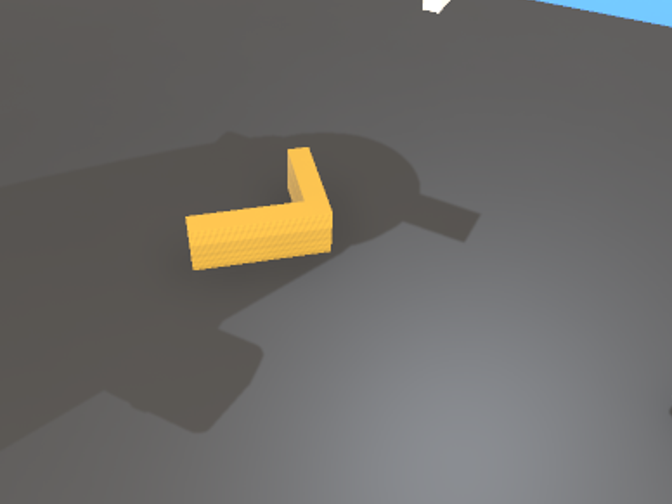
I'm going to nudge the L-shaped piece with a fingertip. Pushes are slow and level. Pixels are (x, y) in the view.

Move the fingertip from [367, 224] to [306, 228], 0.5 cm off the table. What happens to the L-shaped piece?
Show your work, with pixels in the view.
In the view, it goes mostly left.
The center of mass is at [278, 217]. Projected to the push's height, it's at [278, 230].
The push's line passes through the center of mass.
Pushing left, through the center of mass, slides it with almost no turn.
Answer: It slides along with almost no turn.
